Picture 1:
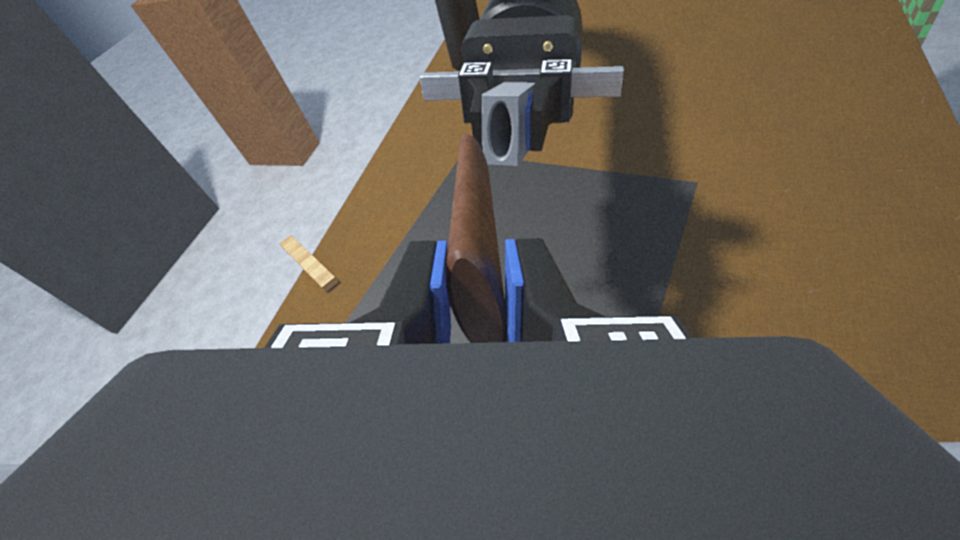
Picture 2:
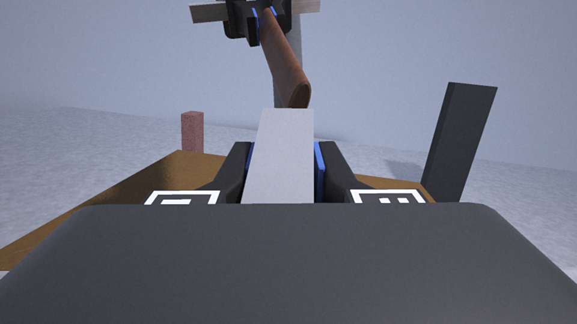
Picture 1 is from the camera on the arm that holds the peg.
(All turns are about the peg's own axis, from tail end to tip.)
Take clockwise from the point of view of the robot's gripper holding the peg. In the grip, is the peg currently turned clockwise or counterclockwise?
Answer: Counterclockwise
